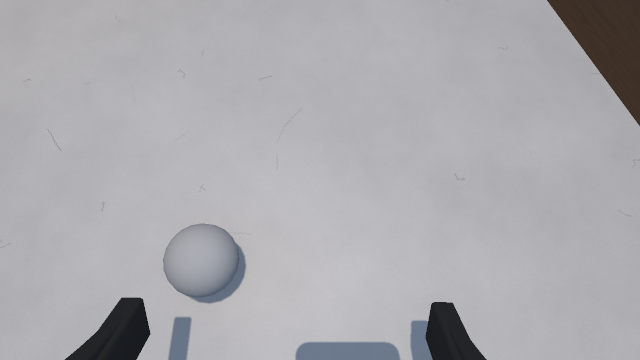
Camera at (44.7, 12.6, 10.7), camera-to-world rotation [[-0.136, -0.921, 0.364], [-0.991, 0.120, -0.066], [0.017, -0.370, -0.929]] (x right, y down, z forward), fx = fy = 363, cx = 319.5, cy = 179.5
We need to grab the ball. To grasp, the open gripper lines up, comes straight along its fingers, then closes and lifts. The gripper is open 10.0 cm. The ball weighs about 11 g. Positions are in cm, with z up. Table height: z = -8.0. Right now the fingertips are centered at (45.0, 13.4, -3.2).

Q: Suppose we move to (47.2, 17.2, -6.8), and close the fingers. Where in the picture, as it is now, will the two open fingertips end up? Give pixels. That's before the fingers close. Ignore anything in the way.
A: (100, 281) and (316, 284)

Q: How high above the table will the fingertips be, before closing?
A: 1.2 cm

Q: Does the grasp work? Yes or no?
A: Yes

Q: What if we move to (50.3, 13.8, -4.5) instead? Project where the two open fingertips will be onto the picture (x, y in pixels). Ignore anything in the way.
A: (157, 191) and (383, 195)

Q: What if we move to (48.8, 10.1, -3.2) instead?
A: (235, 205) and (484, 209)

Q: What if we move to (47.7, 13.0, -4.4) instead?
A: (172, 246) and (413, 250)
